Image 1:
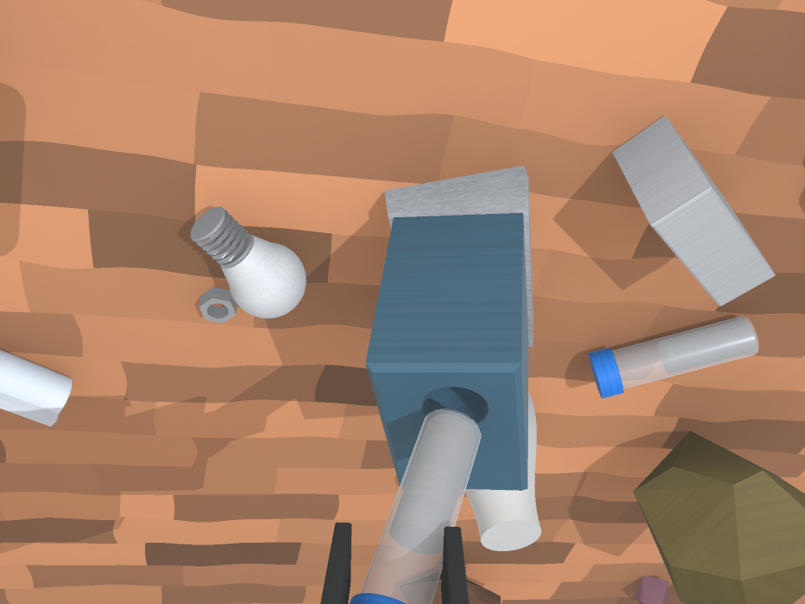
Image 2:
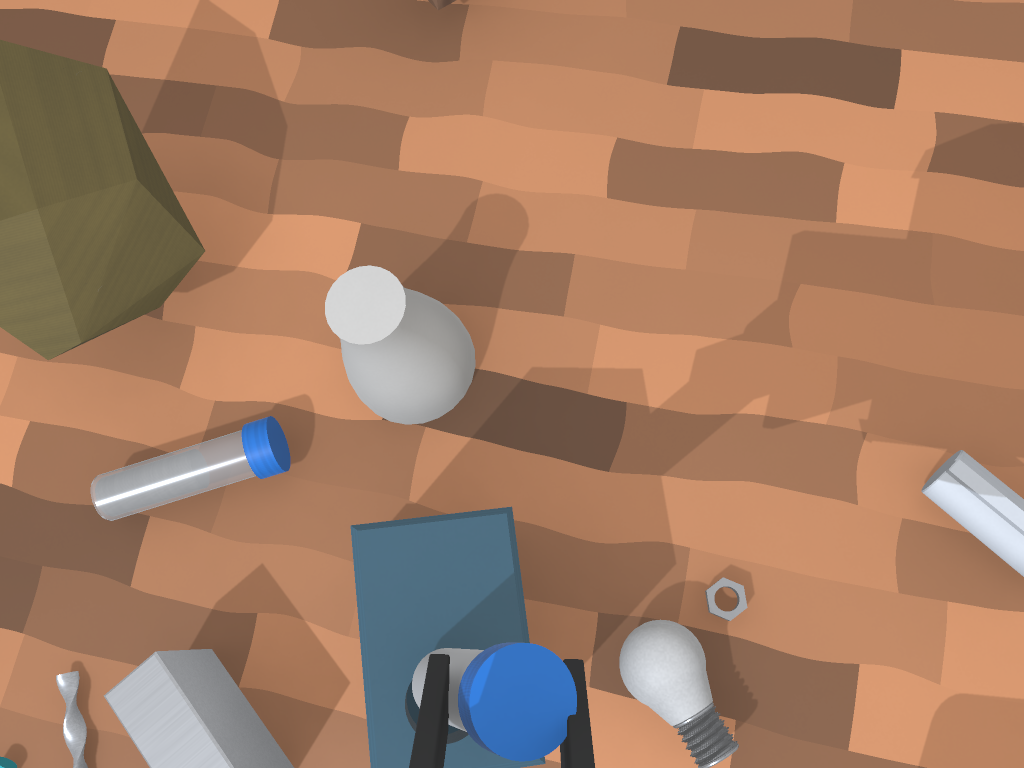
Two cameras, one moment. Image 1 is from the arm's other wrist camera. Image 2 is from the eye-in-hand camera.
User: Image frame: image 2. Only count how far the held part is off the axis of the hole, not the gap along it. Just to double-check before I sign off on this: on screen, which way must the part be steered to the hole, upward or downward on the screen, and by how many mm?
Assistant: Downward, 3.6 mm
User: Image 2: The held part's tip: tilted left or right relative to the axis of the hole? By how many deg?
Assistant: 11° left
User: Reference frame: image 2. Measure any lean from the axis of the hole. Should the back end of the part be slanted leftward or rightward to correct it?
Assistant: It should be slanted leftward.
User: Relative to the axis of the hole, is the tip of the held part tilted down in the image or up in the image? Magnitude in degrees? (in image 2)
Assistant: 1° up
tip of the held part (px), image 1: (453, 426)
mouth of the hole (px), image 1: (454, 407)
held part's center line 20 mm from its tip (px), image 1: (429, 499)
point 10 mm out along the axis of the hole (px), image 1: (451, 444)
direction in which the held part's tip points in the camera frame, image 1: [0.30, -0.68, 0.67]
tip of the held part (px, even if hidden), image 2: (445, 683)
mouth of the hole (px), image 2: (444, 702)
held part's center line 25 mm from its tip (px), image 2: (476, 690)
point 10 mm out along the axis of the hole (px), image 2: (445, 704)
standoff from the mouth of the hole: 2.6 mm
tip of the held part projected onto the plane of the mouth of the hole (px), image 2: (444, 683)
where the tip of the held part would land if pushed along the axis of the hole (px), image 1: (454, 416)
